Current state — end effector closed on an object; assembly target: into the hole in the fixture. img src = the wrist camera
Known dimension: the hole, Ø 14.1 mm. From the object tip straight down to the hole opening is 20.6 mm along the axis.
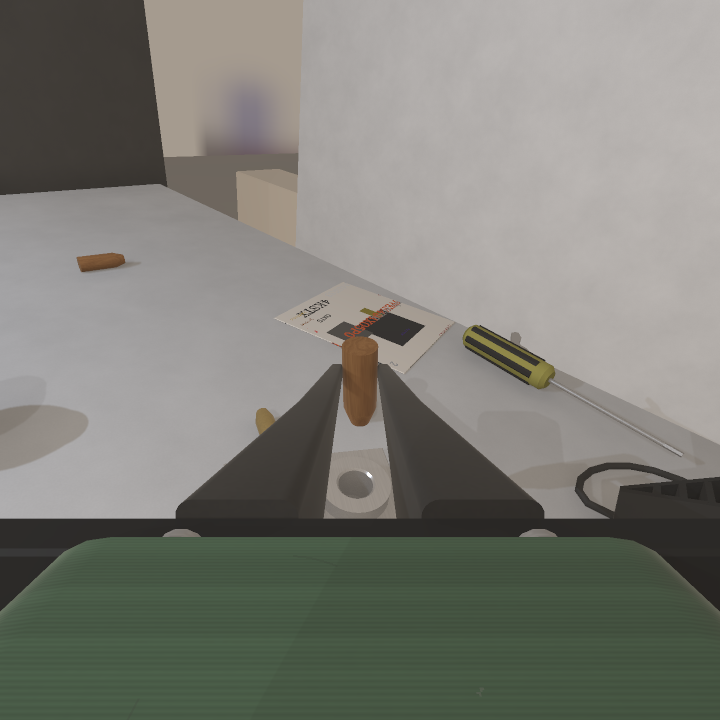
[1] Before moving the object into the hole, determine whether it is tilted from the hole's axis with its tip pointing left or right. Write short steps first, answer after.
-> Tip at [359, 419]
30 mm back along its center line: [359, 358]
If it were straight, that would be at [369, 358]
The difference has a component of 9.2 px left
At about 2.73 px/mm, that's 9.2 / 2.73 = 3.4 mm
Its top leans asin(3.4 / 30) = 7° that way, so its tip points right
So: right

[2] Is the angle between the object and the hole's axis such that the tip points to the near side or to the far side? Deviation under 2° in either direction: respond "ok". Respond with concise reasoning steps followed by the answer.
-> Tip at [359, 419]
30 mm back along its center line: [359, 358]
If it were straight, that would be at [369, 358]
The difference has a component of 0.8 px to the near side
At about 1.48 px/mm, that's 0.8 / 1.48 = 0.5 mm
Its top leans asin(0.5 / 30) = 1° that way, so its tip points to the far side
So: ok

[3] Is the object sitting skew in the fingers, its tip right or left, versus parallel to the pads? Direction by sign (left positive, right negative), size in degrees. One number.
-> 0

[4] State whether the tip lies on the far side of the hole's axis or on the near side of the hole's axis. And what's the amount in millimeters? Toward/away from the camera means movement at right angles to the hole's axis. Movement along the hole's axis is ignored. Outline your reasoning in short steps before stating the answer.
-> Tip at [359, 419], hole at [356, 482]
Gap along the axis ≈ 20.6 mm
Pushed straight in, it lands at [354, 455]
Its miss has a component of 26.3 px to the far side
Scale that way ≈ 1.82 px/mm
Offset = 26.3 / 1.82 = 14.5 mm
So: far side, 14.5 mm

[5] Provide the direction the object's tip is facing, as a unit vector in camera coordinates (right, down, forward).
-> [0.00, 0.83, 0.56]

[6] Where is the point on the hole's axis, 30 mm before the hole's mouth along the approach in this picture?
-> [364, 427]

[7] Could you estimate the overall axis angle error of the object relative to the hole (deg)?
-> 7°
